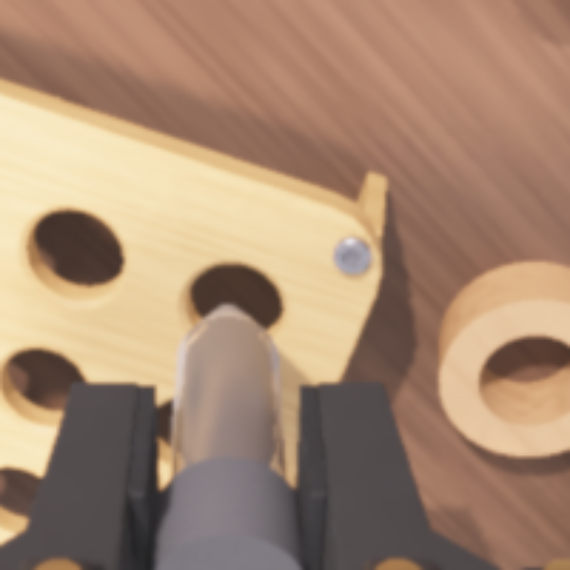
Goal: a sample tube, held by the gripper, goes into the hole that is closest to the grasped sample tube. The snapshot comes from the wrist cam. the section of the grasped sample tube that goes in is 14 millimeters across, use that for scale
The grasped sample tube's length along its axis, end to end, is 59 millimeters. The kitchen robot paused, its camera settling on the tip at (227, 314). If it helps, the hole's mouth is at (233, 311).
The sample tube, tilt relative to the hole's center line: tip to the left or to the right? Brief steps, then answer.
Tip at (227, 314)
50 mm back along its center line: (227, 538)
If it were straight, that would be at (164, 530)
The difference has a component of 62.7 px to the right
At about 8.96 px/mm, that's 62.7 / 8.96 = 7.0 mm
Its tail end leans asin(7.0 / 50) = 8° that way, so its tip points to the left
Final answer: Left

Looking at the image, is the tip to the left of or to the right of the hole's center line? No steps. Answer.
Left

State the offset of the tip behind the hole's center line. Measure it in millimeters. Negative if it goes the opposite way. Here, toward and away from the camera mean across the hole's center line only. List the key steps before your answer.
Tip at (227, 314), hole at (233, 311)
Gap along the axis ≈ 5.6 mm
Pushed straight in, it lands at (233, 296)
Its miss has a component of 14.2 px toward the viewer
Scale that way ≈ 5.85 px/mm
Offset = 14.2 / 5.85 = 2.4 mm
Final answer: -2.4

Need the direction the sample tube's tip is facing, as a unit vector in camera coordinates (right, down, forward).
[0.00, -0.60, 0.80]
